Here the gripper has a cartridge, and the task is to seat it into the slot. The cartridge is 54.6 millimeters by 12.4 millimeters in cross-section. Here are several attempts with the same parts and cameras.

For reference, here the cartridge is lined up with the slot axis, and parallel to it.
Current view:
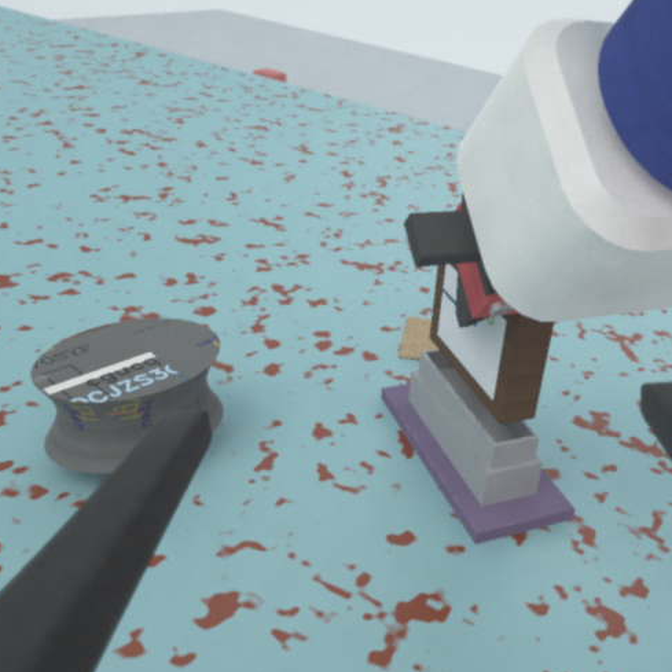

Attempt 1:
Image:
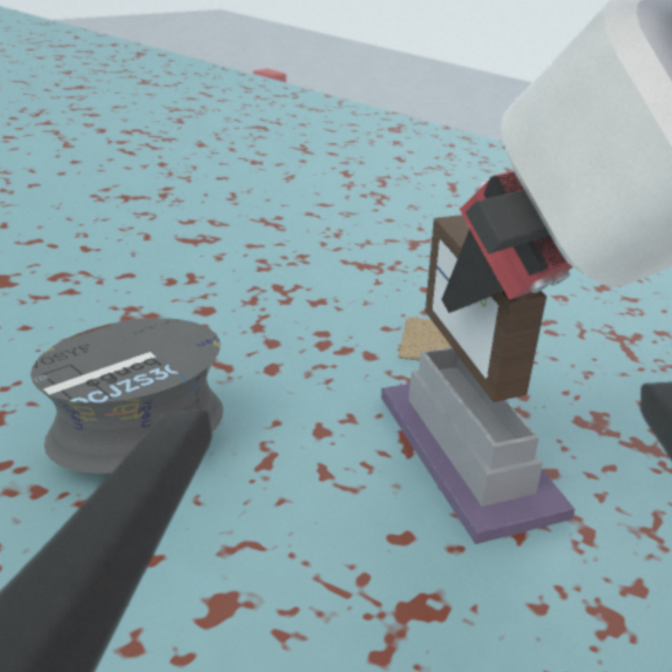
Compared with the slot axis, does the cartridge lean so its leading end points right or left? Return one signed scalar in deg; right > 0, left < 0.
0

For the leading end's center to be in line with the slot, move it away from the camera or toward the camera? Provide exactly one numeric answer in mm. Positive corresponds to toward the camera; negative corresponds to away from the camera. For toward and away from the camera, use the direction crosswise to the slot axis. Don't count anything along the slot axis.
9.4

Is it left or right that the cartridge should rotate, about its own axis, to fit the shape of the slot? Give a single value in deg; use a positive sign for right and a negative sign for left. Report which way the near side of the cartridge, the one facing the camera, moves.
-1

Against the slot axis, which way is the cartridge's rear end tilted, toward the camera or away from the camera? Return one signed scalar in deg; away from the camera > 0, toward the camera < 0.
-5
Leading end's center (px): [472, 351]

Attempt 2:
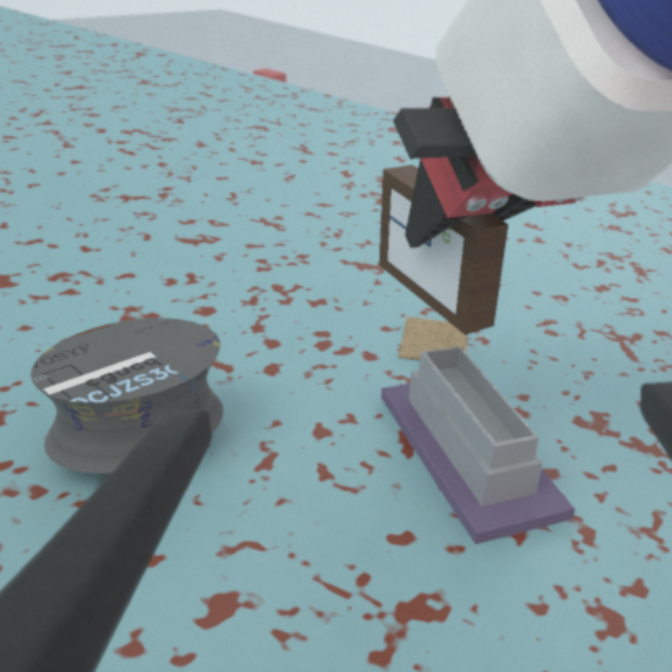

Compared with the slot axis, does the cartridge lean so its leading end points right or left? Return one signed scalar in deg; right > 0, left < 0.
1

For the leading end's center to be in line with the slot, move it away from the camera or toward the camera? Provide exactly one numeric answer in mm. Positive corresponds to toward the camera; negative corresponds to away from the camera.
28.3

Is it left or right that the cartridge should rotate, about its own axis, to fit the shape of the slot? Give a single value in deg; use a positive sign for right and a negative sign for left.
-11

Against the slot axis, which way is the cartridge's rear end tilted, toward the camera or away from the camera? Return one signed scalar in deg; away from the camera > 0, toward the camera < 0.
-3
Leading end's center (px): [433, 294]

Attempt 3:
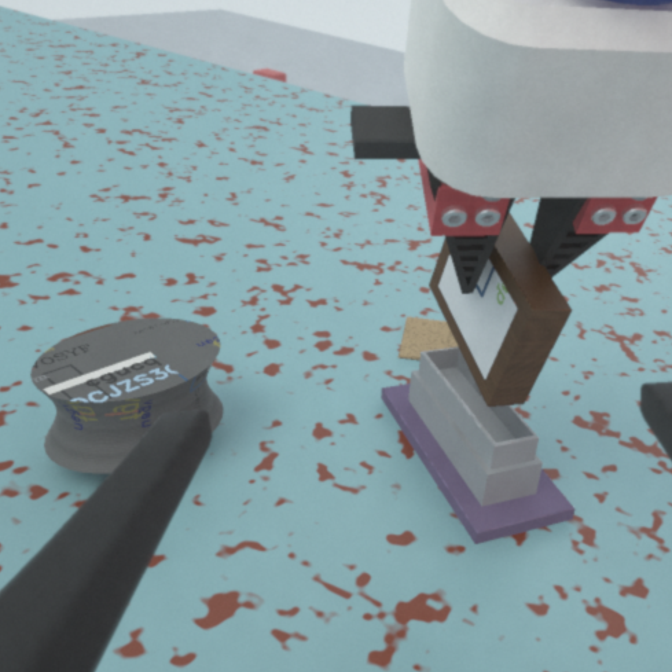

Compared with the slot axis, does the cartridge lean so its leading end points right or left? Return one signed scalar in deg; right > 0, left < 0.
-11

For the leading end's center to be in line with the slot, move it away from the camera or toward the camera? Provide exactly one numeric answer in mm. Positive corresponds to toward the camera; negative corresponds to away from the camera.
-7.8

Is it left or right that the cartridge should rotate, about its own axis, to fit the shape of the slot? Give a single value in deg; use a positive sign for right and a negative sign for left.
2

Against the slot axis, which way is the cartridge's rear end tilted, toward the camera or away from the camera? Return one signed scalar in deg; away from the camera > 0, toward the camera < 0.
-10
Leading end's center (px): [473, 341]

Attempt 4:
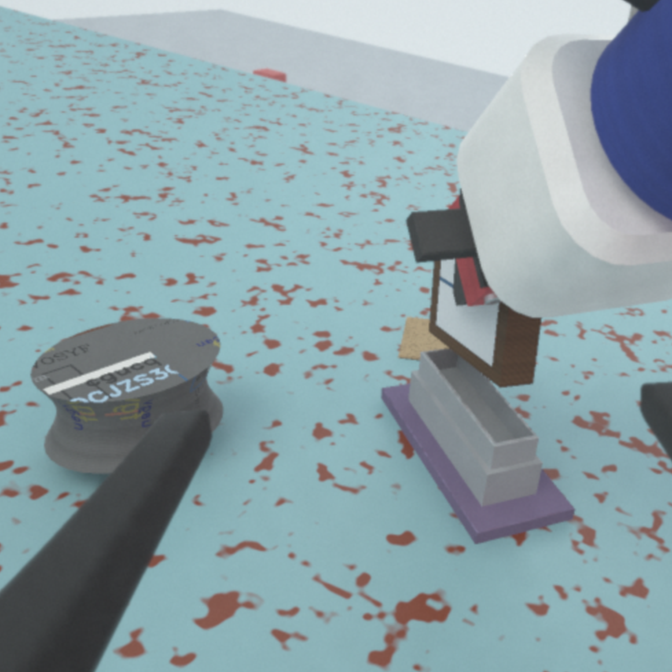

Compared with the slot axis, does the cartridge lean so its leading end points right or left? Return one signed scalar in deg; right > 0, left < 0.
3

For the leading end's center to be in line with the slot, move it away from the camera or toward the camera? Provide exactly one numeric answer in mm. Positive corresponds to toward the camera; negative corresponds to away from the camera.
10.3

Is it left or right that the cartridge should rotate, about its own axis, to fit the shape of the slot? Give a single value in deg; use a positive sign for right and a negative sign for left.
0

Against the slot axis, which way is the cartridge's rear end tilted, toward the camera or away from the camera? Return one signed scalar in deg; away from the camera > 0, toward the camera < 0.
10
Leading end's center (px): [477, 356]

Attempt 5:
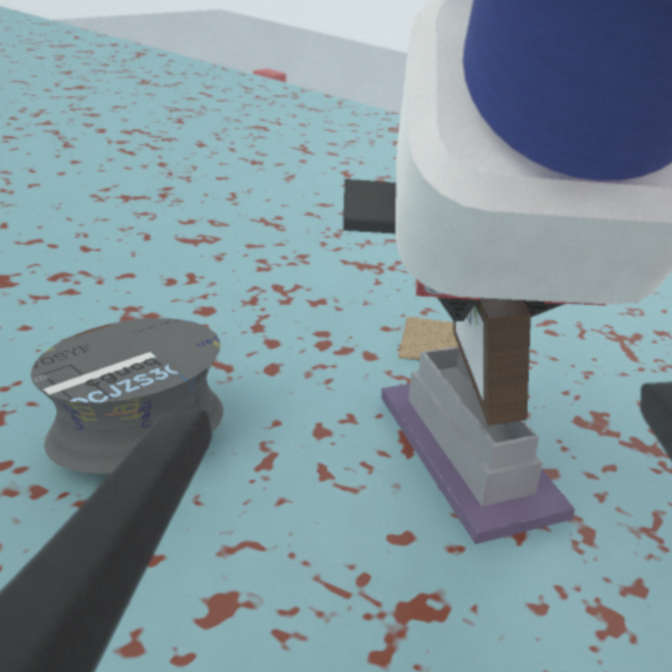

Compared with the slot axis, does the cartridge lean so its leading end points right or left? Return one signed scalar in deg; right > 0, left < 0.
7

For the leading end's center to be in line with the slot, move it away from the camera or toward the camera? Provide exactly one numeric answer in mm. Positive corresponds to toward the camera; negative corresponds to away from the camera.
-0.4

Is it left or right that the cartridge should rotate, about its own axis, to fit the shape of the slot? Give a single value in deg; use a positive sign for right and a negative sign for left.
14

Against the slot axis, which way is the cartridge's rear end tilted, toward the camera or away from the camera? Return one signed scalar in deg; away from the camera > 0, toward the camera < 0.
-4
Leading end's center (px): [487, 373]

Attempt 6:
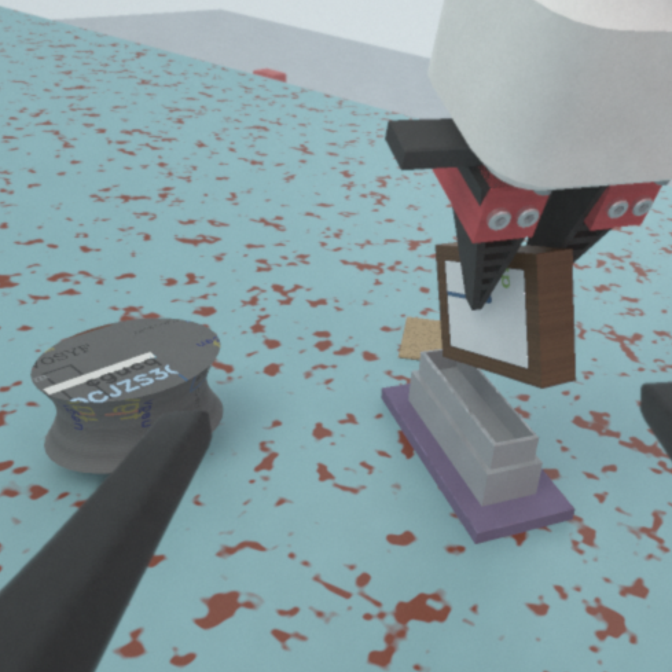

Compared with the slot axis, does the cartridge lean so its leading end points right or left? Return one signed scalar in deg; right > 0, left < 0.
12

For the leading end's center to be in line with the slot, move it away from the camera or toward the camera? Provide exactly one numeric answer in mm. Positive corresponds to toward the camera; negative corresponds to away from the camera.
-13.3

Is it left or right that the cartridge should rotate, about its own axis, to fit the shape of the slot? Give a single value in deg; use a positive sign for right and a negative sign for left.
-6

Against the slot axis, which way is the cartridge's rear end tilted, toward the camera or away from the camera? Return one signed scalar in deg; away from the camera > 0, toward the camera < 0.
16
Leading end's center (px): [504, 368]

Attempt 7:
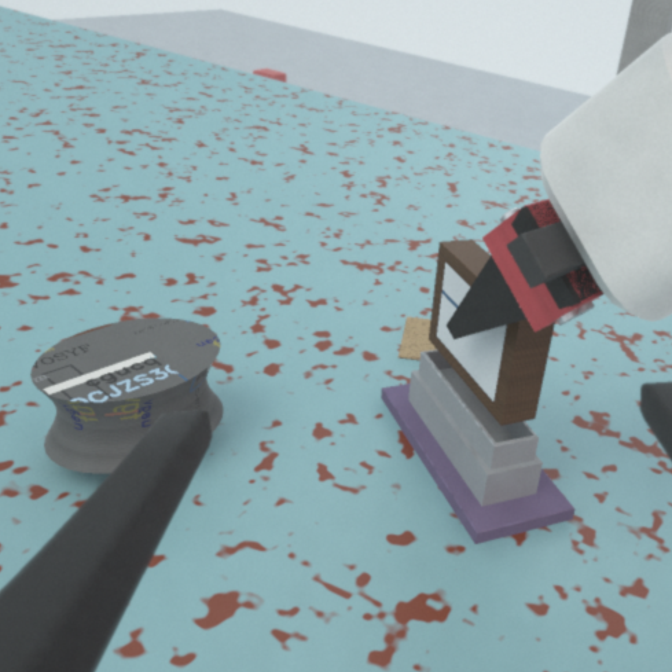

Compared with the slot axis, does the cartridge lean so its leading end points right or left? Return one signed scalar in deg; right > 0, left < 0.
0

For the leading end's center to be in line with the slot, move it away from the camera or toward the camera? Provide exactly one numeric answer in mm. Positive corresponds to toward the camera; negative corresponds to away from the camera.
0.0

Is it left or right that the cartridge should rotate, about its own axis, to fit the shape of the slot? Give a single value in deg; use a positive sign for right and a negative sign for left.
-1

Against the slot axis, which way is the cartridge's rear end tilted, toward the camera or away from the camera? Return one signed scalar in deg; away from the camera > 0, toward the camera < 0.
0
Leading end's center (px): [478, 376]
